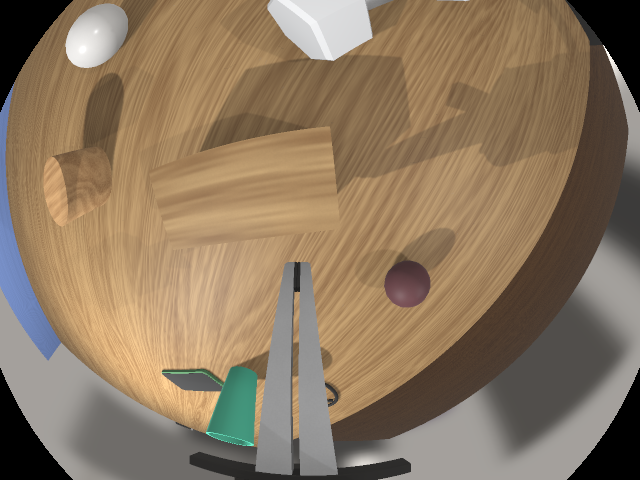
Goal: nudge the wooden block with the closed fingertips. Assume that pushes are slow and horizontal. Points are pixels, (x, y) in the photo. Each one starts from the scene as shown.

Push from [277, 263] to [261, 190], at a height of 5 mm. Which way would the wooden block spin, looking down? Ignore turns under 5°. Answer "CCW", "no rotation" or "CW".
no rotation

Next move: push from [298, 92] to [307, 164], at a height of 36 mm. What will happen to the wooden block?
It slides, and turns clockwise by about 30° (seen from above).

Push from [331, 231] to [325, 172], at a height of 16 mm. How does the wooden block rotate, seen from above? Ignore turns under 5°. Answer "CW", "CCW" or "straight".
CCW

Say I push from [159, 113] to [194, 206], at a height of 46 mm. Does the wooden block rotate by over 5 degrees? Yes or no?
Yes

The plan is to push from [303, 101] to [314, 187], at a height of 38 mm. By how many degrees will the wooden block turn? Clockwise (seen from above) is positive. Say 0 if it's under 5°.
38

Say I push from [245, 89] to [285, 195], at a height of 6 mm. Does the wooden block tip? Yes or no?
No

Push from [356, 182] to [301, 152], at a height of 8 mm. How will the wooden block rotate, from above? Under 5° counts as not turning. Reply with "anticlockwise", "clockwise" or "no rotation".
anticlockwise

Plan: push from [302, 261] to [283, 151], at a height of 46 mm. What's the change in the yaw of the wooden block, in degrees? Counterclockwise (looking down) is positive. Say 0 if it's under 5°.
37
